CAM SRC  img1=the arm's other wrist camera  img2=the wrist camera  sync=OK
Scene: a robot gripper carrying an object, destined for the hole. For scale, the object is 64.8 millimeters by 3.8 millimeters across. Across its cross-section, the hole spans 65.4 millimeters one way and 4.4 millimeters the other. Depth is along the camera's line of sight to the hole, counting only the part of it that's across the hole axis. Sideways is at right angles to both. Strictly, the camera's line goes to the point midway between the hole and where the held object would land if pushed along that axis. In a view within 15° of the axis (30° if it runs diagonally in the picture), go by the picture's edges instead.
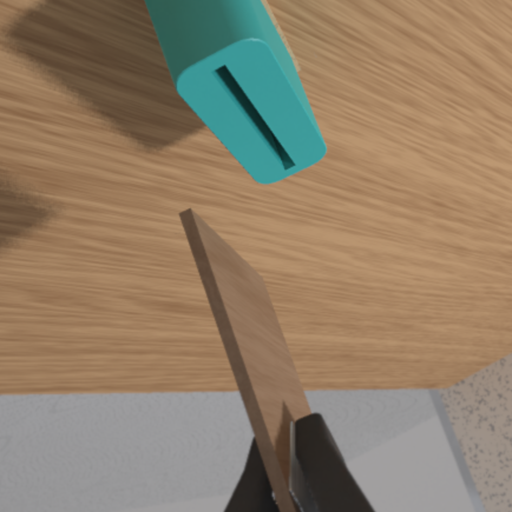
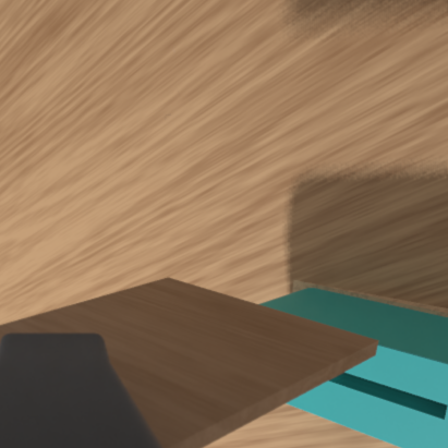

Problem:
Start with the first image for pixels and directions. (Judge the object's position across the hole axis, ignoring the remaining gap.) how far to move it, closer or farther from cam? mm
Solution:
closer, 11.8 mm

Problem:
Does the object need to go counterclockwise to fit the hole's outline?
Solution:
Yes

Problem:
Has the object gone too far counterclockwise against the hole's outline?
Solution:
No

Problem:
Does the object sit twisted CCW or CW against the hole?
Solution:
It sits twisted 2.4° CW.

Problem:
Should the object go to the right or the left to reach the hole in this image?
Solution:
The right

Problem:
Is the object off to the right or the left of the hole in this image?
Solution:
The left
